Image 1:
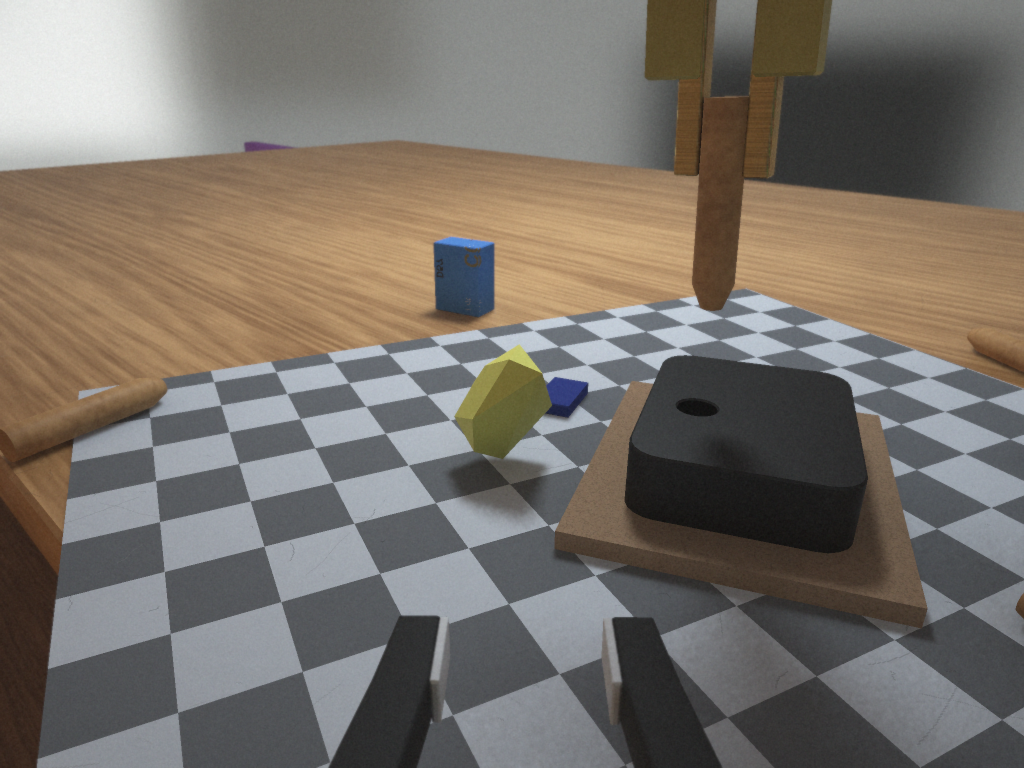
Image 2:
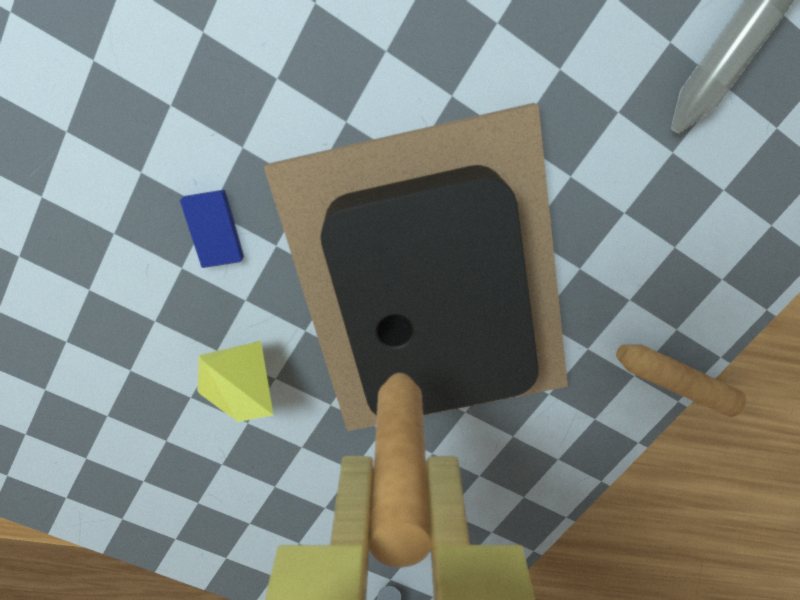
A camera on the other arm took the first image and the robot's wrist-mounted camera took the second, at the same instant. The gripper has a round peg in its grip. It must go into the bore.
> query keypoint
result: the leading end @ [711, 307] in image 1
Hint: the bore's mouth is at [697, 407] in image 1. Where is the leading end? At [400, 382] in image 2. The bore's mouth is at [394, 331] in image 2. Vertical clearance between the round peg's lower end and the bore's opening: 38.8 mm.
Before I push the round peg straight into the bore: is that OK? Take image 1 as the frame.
Not yet. Swing the round peg's tail end 2° right, pivoting on its leading end. Move the round peg 0.0006 m left and 0.0006 m closer to the camera. Then slide it straight in.
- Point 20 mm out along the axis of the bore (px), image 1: [703, 357]
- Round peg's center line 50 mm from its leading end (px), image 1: [722, 161]
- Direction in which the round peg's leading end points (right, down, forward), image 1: [0.03, 0.93, 0.38]
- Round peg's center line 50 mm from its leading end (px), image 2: [400, 485]
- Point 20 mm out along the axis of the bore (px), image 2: [396, 356]
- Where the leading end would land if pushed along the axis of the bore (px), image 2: [395, 330]
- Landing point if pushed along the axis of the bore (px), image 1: [699, 406]
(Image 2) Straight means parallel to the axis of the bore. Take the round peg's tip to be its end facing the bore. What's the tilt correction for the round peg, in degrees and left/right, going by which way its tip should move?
3° left
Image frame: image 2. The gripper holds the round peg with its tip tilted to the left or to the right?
The tip is tilted to the right.
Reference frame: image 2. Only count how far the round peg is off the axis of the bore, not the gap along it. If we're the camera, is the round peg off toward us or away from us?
toward us
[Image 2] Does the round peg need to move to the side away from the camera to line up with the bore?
Yes
